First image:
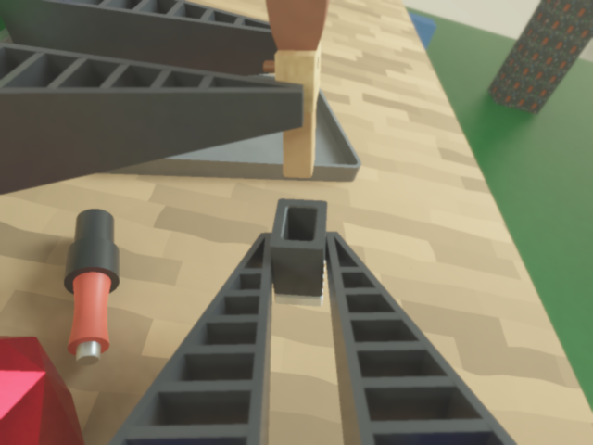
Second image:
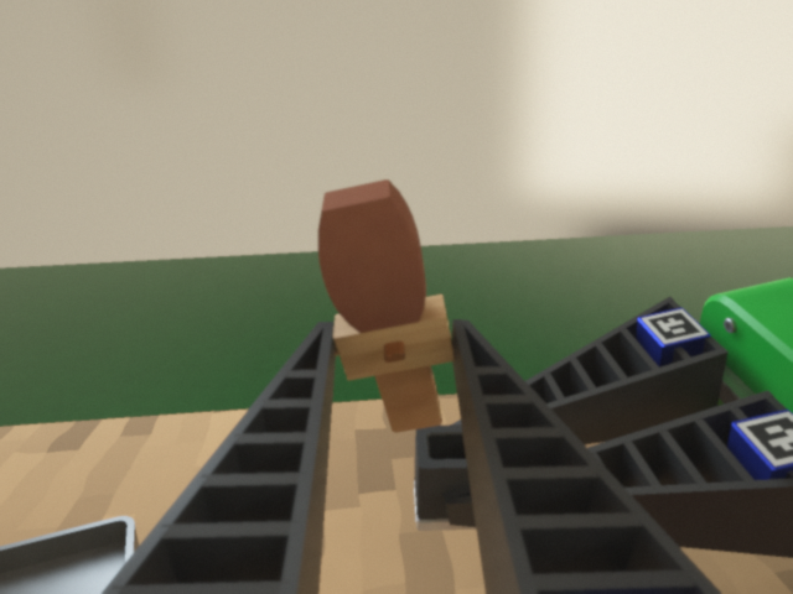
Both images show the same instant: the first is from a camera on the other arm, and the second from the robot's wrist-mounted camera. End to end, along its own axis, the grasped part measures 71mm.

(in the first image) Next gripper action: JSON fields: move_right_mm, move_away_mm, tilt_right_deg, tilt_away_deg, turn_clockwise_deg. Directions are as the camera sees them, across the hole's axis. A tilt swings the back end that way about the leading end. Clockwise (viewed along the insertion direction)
{"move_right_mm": -0.2, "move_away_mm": -11.8, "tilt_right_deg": -1, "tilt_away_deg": -12, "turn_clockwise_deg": 0}
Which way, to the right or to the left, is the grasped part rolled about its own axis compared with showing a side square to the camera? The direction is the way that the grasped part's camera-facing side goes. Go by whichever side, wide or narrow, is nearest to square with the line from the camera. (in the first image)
Left
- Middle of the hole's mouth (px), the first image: (299, 222)
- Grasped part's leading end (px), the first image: (299, 168)
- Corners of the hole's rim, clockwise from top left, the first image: (287, 205), (316, 207), (313, 240), (282, 238)
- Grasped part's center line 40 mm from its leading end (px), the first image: (300, 34)
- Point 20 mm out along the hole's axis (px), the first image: (298, 172)
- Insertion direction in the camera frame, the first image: [0.02, 0.72, 0.69]
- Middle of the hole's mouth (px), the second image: (454, 445)
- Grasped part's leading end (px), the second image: (416, 418)
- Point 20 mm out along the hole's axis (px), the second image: (458, 396)
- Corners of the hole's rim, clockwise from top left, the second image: (427, 433), (477, 432), (482, 457), (430, 458)
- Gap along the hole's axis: 13 mm
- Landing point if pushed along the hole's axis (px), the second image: (415, 448)
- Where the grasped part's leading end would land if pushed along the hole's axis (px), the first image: (299, 198)
